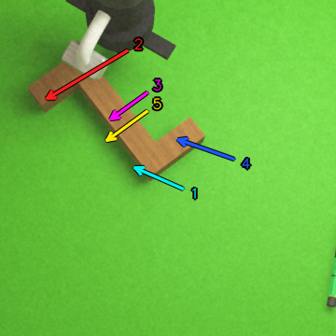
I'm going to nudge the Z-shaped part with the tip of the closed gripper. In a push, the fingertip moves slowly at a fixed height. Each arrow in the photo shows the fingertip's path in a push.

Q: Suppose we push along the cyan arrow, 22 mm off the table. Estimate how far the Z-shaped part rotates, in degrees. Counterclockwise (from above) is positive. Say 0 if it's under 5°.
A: -9
